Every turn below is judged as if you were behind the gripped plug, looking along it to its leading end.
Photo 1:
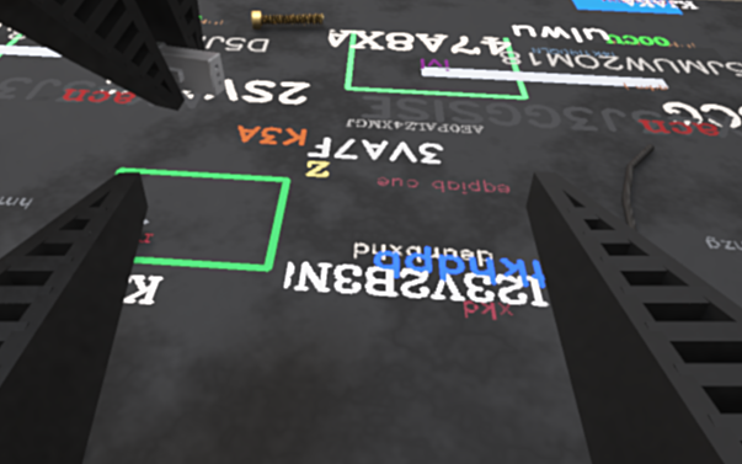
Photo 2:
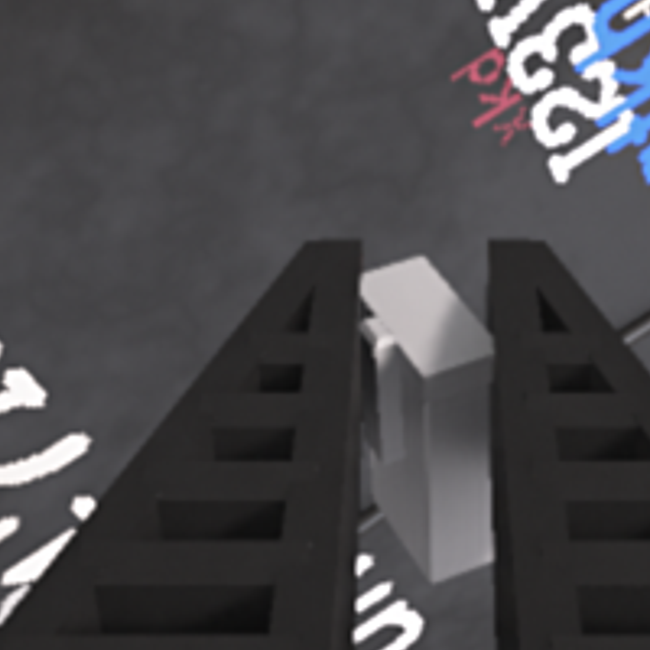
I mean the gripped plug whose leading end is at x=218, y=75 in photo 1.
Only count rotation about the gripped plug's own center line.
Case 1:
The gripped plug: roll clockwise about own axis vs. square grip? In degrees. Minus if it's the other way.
-26
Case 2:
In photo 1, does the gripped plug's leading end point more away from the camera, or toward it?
Toward
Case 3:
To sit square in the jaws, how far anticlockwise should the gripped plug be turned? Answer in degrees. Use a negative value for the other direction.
-26
